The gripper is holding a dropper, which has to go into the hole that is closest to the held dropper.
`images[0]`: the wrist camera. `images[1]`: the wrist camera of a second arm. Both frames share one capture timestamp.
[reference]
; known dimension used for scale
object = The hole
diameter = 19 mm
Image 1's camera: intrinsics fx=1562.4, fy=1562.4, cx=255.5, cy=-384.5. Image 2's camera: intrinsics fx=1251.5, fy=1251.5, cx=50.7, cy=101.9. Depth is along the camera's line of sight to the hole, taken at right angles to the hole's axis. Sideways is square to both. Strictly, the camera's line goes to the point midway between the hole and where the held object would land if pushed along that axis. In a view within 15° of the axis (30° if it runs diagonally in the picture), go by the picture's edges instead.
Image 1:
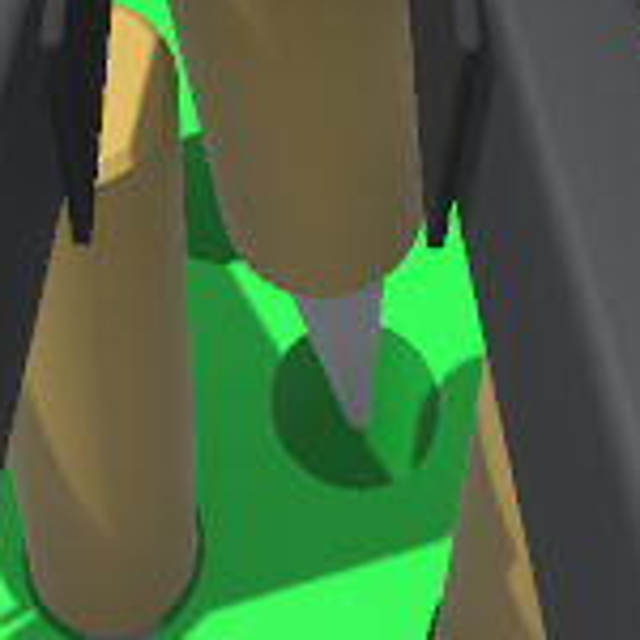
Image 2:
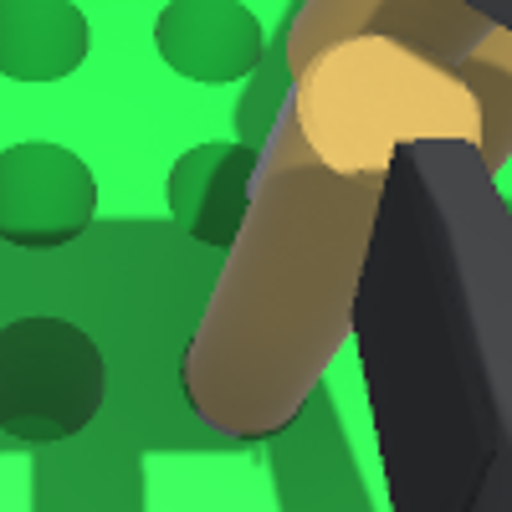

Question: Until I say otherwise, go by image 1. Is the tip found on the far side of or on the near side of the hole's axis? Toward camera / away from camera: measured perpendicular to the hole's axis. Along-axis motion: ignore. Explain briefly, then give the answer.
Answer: Image 1: tip at [358, 416], hole at [354, 400]
Image 2: tip at [252, 192], hole at [225, 193]
Let g be the gap along the axis, d the offset away from image 1's camera, and s the offset to the right in image 1
s ≈ 0.5 mm
In image 1 it looks -1.5 mm out along the axis: 0.45 g + 0.9 d = -1.5
In image 2 it looks 3.9 mm across the axis (right is positive): -0.96 d + 0.27 s = 3.9
Solving: g = 4.5 mm, d = -3.9 mm
So: Near side

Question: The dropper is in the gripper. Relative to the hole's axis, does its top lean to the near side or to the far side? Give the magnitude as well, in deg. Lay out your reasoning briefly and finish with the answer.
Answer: If it were straight, the dropper would be seen about 26° from end-on
It's seen about 19° from end-on
Its top leans 26 - 19 = 7° to the near side, so its tip points to the far side
So: Near side, 7°

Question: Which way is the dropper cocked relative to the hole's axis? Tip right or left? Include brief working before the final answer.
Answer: Tip at [358, 416]
50 mm back along its center line: [324, 205]
If it were straight, that would be at [382, 141]
The difference has a component of 51.5 px left
At about 11.49 px/mm, that's 51.5 / 11.49 = 4.5 mm
Its top leans asin(4.5 / 50) = 5° that way, so its tip points right
So: Right

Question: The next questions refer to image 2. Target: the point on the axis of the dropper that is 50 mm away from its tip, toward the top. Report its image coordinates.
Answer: [354, 63]

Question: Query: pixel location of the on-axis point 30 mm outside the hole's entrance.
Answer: [260, 96]

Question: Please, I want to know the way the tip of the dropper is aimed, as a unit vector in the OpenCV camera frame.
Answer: [-0.09, 0.37, 0.92]

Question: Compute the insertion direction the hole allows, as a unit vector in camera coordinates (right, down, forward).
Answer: [-0.04, 0.51, 0.86]

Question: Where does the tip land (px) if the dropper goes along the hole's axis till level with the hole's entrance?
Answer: [247, 204]

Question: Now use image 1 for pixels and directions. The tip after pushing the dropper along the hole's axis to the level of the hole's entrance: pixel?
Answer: [356, 436]

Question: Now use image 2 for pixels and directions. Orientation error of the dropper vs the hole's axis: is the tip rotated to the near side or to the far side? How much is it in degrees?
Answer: Far side, 7°

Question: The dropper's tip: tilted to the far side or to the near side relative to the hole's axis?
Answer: Far side
